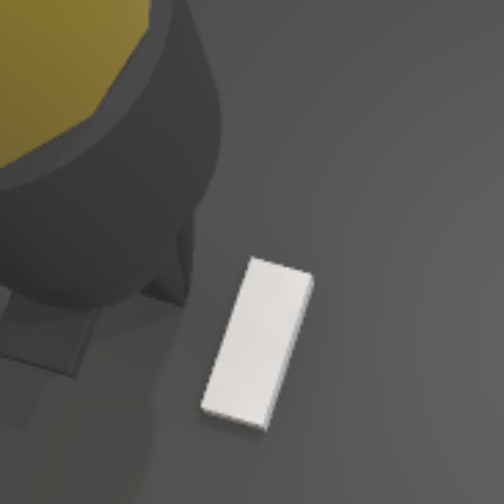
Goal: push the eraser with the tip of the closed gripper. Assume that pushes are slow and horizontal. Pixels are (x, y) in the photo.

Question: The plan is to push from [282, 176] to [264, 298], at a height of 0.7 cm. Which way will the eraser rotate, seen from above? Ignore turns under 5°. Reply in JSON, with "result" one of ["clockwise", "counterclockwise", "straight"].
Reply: {"result": "straight"}
